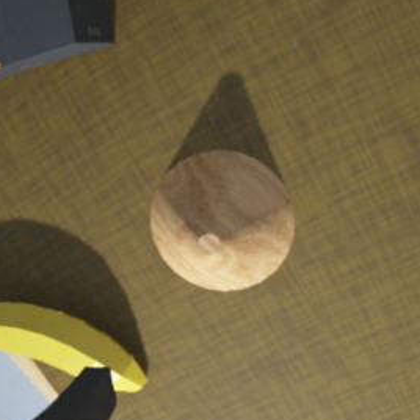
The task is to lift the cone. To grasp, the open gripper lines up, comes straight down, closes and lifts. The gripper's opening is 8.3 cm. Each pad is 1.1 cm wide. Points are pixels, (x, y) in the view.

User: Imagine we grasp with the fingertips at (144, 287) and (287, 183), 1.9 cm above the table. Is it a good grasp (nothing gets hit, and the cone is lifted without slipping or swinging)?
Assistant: No
